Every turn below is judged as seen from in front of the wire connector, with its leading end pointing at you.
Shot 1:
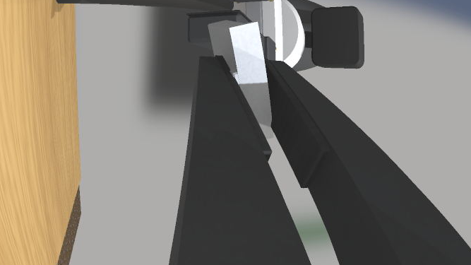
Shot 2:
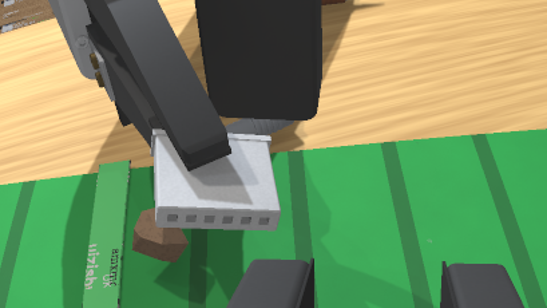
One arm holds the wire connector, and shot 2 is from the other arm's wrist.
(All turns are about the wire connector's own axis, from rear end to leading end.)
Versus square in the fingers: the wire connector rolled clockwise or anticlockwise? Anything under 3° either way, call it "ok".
clockwise
